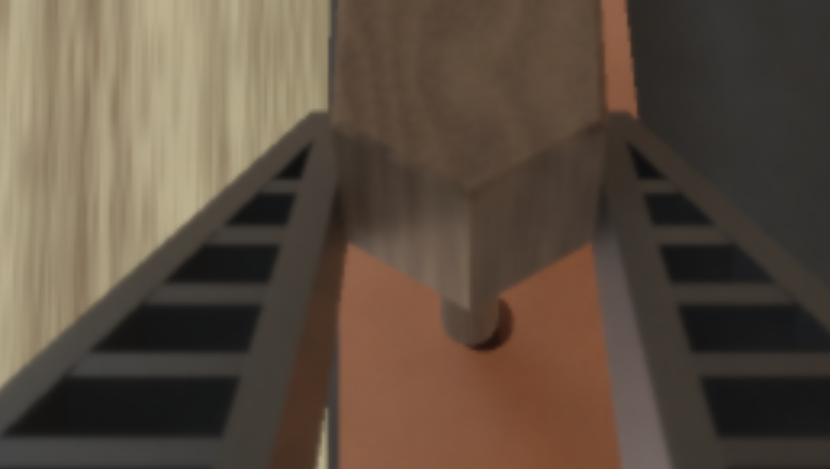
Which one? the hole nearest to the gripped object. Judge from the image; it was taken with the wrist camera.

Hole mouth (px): [483, 321]
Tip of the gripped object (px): [469, 318]
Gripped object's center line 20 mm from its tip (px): [469, 219]
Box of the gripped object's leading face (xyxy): [441, 291, 497, 346]
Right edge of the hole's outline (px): [513, 322]
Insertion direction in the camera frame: [0.00, 0.60, 0.80]
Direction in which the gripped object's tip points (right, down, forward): [0.00, 0.60, 0.80]
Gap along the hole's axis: 3.2 mm
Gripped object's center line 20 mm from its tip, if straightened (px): [469, 219]
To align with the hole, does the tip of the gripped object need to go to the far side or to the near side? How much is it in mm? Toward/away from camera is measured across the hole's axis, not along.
1.0 mm to the far side
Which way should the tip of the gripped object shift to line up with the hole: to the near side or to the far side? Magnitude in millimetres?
1.0 mm to the far side
